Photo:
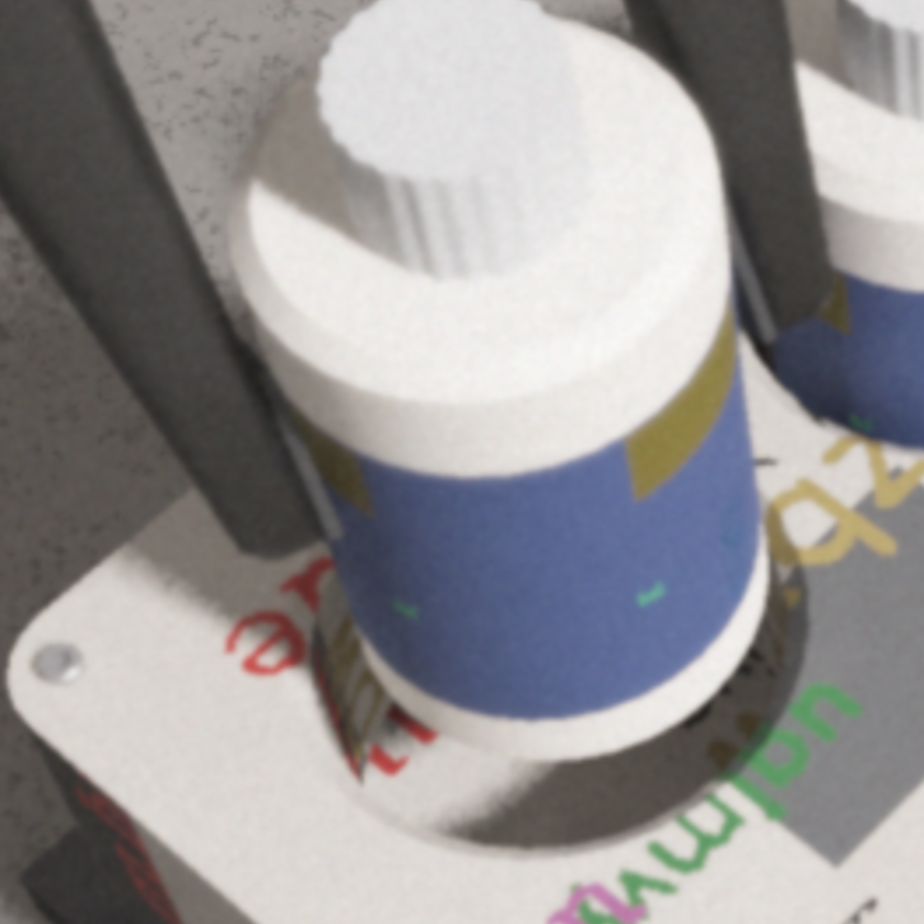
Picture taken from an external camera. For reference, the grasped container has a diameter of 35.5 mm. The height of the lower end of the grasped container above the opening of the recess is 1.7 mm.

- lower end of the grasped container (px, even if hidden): (563, 588)
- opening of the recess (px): (547, 625)
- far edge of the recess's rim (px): (500, 435)
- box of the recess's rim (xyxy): [306, 427, 785, 838]
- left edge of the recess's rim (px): (308, 683)
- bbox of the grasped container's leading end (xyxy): [382, 437, 743, 748]
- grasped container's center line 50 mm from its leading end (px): (487, 254)
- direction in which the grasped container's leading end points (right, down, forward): [-0.03, 0.53, 0.84]
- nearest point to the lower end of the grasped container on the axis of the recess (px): (544, 614)
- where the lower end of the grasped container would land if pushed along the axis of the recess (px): (566, 598)
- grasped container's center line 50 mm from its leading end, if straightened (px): (481, 242)

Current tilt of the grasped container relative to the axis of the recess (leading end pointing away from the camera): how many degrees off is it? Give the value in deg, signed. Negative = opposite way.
1

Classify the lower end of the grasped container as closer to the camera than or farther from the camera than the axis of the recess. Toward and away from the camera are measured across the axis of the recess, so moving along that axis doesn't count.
farther

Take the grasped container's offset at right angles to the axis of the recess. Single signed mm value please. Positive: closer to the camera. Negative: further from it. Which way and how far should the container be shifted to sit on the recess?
2.2
